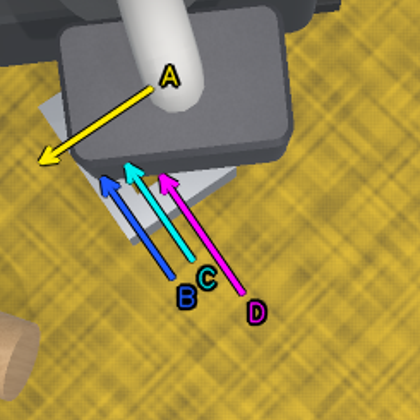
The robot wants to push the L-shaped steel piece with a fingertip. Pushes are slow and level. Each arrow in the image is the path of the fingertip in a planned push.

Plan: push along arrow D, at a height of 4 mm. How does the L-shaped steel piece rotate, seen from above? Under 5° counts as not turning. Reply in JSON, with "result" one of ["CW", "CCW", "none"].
{"result": "CCW"}
